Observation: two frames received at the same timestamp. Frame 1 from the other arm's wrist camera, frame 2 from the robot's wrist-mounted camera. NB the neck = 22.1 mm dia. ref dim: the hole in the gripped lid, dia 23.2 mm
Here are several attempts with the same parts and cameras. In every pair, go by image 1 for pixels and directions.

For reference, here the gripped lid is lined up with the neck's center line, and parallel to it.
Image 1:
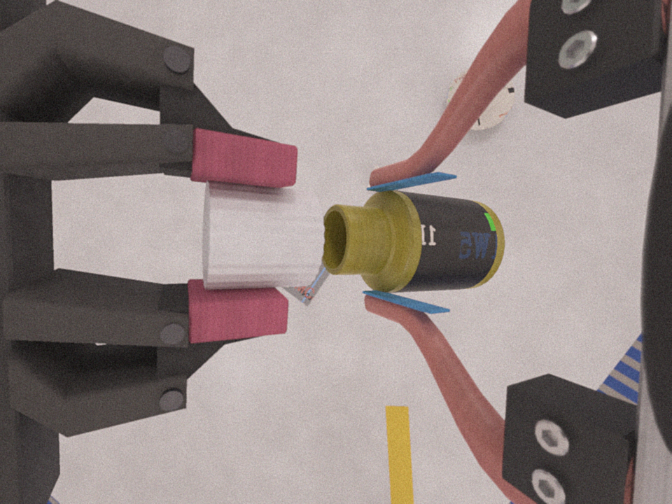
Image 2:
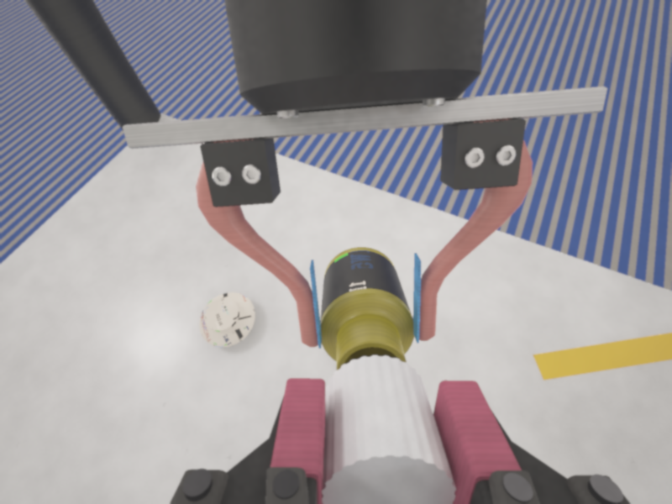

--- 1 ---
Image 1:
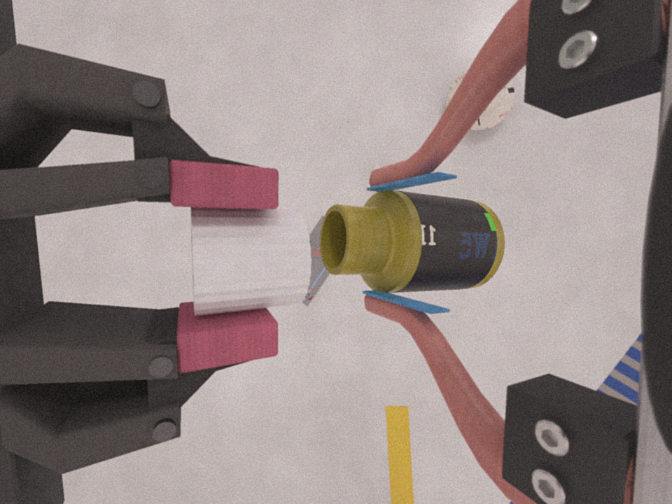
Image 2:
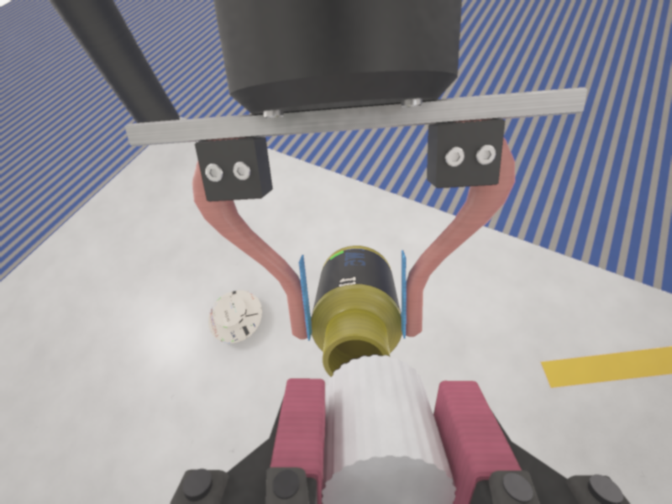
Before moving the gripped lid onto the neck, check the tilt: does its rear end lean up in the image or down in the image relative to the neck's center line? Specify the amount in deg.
down, 2.9°
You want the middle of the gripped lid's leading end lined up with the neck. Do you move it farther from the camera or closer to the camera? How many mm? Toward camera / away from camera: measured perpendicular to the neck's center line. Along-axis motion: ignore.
closer, 1 mm
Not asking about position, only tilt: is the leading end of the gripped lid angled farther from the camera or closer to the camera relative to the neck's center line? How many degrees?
closer, 0.9°

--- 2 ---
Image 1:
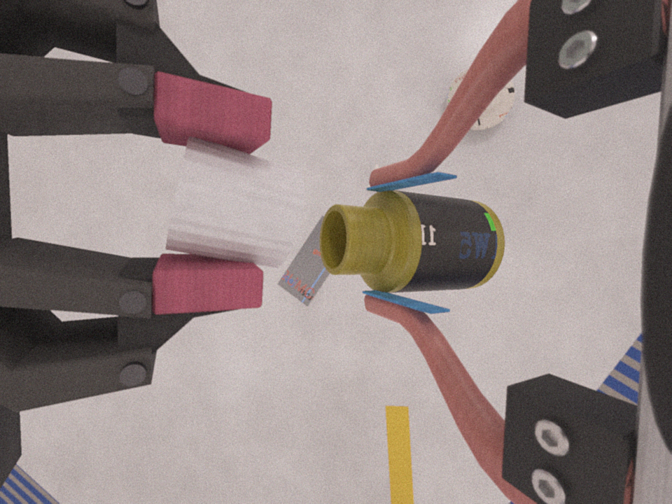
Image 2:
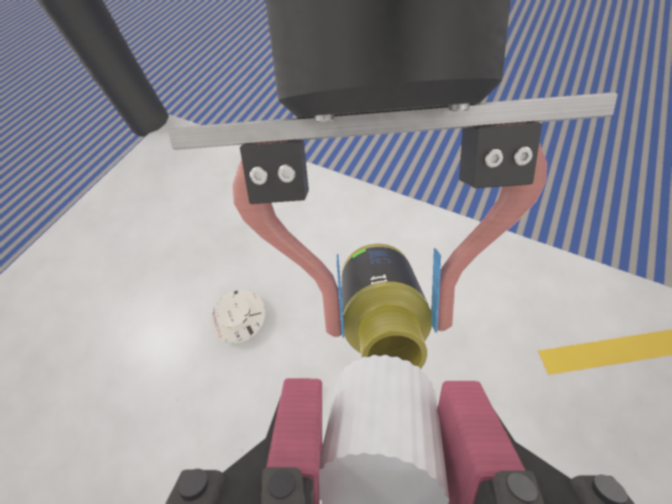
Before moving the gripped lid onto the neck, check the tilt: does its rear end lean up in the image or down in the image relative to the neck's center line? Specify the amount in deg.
up, 9.8°
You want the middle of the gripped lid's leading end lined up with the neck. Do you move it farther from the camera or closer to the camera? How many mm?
farther, 1 mm
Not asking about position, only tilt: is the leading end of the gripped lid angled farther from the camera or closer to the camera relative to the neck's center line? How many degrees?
farther, 0.1°
